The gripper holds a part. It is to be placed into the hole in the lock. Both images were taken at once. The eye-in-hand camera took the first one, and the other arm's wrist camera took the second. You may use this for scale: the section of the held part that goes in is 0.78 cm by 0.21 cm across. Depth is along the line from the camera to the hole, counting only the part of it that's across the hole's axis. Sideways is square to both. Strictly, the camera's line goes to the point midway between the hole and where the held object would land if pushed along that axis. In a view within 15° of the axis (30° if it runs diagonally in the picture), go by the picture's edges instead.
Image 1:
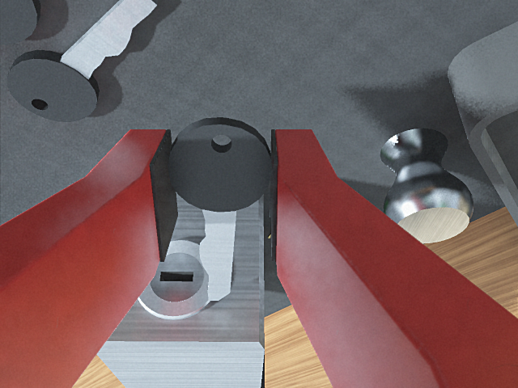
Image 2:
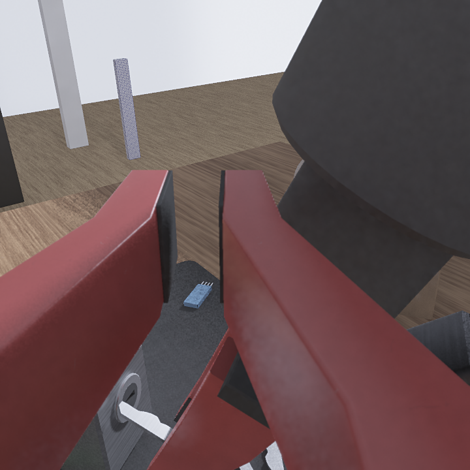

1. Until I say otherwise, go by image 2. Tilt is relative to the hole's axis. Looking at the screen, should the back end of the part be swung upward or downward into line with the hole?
upward
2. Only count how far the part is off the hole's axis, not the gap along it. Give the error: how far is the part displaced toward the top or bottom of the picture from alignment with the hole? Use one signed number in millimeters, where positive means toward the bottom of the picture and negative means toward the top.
+3.6 mm
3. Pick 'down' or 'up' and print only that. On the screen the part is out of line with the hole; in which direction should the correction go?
up
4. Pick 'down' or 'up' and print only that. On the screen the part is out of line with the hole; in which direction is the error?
down
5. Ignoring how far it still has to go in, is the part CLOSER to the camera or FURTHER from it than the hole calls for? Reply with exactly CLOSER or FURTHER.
CLOSER
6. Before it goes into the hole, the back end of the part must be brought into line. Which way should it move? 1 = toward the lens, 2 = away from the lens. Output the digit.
1
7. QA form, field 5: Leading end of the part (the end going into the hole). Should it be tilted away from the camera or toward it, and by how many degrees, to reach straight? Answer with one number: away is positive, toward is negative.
14°
